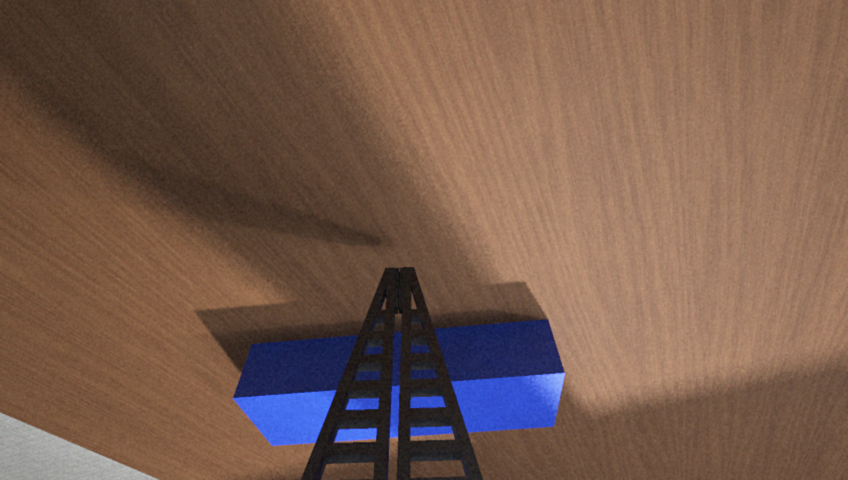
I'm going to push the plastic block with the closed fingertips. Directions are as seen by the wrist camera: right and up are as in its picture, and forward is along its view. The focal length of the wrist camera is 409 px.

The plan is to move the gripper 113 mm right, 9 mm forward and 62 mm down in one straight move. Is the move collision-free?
Yes.
